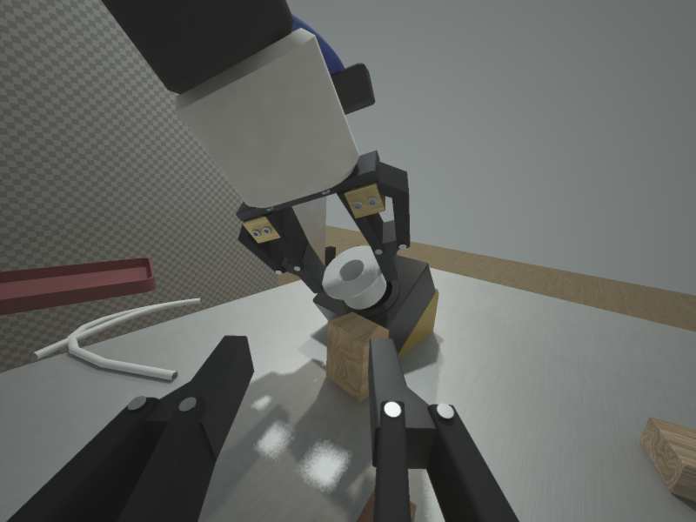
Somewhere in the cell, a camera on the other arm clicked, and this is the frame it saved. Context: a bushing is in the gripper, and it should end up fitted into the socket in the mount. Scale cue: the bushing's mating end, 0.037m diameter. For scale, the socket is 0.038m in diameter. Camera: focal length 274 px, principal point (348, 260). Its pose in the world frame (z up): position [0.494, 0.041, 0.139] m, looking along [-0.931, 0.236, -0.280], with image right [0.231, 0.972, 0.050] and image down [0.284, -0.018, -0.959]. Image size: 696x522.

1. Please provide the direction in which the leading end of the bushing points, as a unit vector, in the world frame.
[-0.29, 0.56, -0.77]
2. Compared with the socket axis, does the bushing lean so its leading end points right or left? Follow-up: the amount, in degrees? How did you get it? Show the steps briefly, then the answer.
Leading end at (364, 289)
20 mm back along its center line: (354, 274)
If it were straight, that would be at (355, 273)
The difference has a component of 1.8 px left
At about 1.33 px/mm, that's 1.8 / 1.33 = 1.4 mm
Its rear end leans asin(1.4 / 20) = 4° that way, so its leading end points right
=> right, 4°
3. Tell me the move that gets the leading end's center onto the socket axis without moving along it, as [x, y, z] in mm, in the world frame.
[-6.4, 2.3, 4.1]
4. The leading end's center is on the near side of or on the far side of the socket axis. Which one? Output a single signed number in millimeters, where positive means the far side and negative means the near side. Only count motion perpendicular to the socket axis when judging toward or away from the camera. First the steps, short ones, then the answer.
Leading end at (364, 289), socket at (370, 291)
Gap along the axis ≈ 12.8 mm
Pushed straight in, it lands at (369, 298)
Its miss has a component of 6.4 px to the near side
Scale that way ≈ 0.9 px/mm
Offset = 6.4 / 0.9 = 7.1 mm
=> -7.1
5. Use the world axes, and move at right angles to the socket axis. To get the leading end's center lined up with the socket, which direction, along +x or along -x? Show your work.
Move right ≈ 3.6 mm, along [0.08, 0.86, 0.51]
Move to the far side ≈ 7.1 mm, along [-0.94, -0.10, 0.32]
x: 3.6 × 0.08 + 7.1 × -0.94 = -6.4 mm
=> -x
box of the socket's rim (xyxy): [349, 273, 392, 310]
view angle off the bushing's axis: 45°
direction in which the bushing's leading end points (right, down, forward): [0.44, 0.65, 0.62]
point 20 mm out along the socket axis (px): (362, 276)
